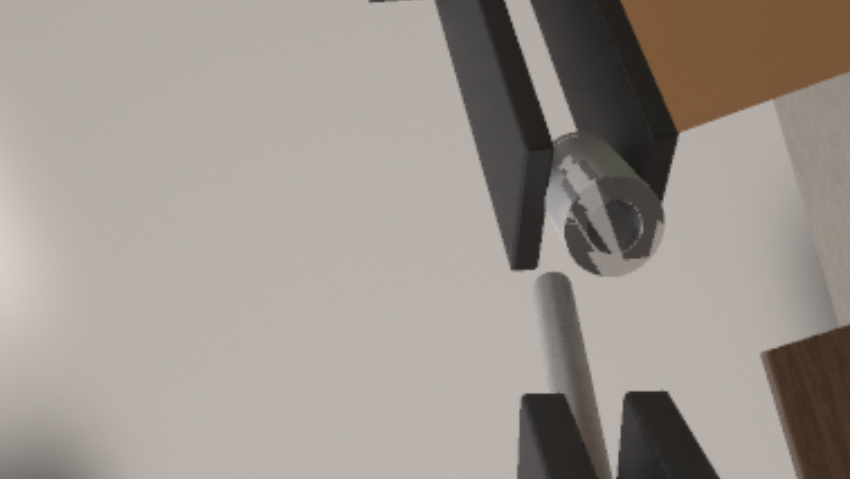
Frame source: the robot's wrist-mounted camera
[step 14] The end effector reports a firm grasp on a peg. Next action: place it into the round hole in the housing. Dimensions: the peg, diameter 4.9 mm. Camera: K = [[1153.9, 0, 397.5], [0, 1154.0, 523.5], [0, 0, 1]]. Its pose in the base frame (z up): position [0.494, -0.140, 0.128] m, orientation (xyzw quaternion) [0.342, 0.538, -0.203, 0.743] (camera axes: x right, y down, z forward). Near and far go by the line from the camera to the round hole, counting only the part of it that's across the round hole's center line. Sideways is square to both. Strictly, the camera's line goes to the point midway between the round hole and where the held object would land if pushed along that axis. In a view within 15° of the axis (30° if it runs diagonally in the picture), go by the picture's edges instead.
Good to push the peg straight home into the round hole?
No. Swing the peg's back end 8° right and 7° towards the camera, pivoting on its tip. Move the peg 10.1 mm right. Then slide it straight in.
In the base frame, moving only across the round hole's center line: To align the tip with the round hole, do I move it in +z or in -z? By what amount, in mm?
9.7 mm -z
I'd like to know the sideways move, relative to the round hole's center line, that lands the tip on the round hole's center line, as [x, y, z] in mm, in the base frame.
[-2.4, -1.1, -9.7]
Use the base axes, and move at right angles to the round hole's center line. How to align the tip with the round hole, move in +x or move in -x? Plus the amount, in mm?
2.4 mm -x
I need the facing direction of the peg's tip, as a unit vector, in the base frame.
[0.09, -0.99, -0.05]
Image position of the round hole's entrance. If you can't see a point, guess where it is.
[614, 227]
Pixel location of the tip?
[551, 288]
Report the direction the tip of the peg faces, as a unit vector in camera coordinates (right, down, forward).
[0.02, -0.63, 0.78]
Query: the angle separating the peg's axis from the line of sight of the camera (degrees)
28
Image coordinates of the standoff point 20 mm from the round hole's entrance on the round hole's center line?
[649, 275]
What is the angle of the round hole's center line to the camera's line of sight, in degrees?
19
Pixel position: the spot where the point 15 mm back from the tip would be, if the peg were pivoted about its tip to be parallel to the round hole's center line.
[571, 329]
